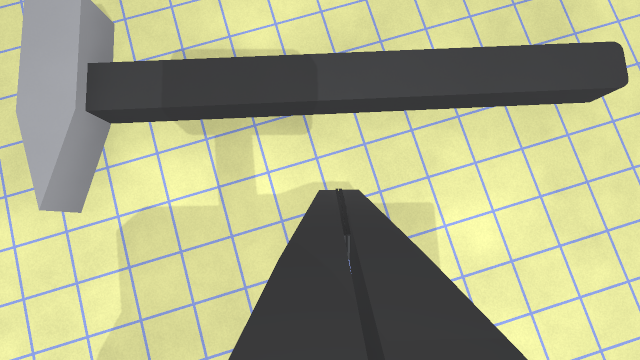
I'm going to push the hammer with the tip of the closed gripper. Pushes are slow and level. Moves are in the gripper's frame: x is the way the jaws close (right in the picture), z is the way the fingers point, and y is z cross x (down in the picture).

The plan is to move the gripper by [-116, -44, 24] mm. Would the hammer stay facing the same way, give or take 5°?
Yes.

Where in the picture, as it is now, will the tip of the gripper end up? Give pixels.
[90, 95]
